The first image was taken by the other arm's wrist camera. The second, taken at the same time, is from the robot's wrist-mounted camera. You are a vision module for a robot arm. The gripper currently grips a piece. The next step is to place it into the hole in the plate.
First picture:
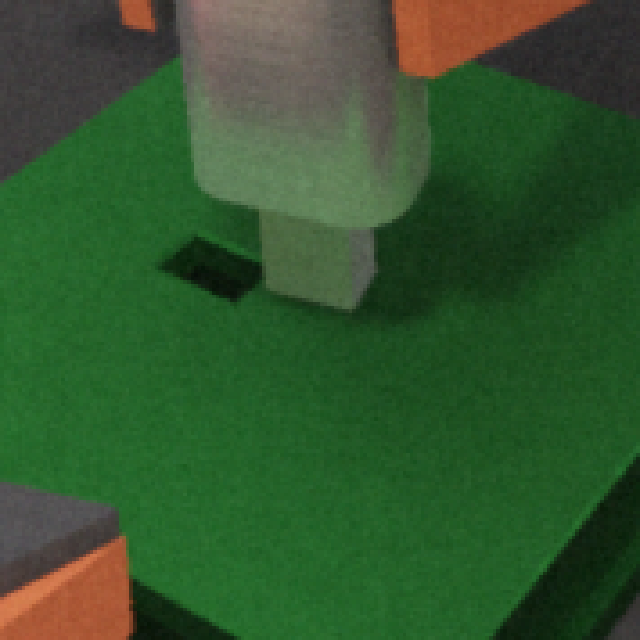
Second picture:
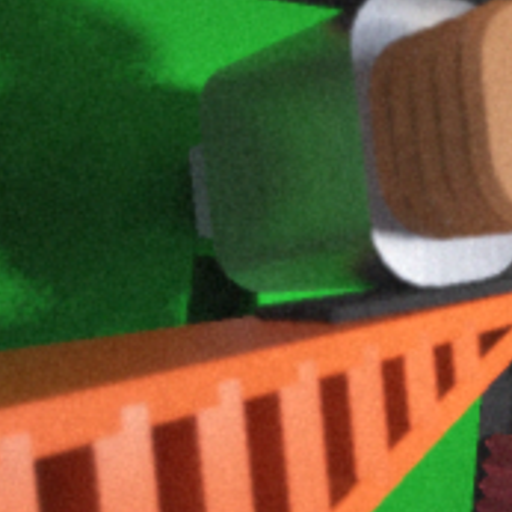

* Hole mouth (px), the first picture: (215, 265)

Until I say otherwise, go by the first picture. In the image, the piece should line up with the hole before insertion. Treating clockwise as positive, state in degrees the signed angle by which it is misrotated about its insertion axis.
-13°

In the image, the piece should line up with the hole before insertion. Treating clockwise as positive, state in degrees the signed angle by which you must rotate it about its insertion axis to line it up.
+13°
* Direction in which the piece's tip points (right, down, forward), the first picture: [0.06, 0.87, 0.48]
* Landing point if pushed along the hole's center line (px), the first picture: (321, 293)

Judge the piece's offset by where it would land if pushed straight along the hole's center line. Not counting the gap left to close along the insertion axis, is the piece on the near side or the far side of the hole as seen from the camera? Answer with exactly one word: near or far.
near

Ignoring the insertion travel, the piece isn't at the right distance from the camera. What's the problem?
It's too close to the camera.
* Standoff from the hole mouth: 1.3 mm
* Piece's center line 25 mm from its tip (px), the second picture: (334, 164)

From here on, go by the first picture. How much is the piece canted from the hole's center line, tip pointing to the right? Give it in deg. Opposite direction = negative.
1
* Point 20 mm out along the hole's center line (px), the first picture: (201, 108)
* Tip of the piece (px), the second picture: (219, 192)

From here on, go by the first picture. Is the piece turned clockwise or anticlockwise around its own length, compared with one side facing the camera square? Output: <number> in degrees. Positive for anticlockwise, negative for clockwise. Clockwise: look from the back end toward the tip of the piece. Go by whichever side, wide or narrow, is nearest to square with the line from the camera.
-26
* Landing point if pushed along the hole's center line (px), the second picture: (215, 193)
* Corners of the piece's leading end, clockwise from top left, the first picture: (291, 256), (372, 275), (352, 311), (269, 290)
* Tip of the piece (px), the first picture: (321, 283)
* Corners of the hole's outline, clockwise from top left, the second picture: (199, 253), (259, 261), (247, 351), (185, 348)

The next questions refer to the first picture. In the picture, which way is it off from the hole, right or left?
right

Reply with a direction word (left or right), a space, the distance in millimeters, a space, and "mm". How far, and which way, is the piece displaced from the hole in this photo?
right 10.9 mm

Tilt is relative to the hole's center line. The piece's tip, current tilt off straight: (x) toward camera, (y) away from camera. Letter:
y

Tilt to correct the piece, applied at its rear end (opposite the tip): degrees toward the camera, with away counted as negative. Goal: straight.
-2°
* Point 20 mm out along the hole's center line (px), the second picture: (303, 302)
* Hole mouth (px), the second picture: (223, 303)
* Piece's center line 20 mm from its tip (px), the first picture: (308, 127)
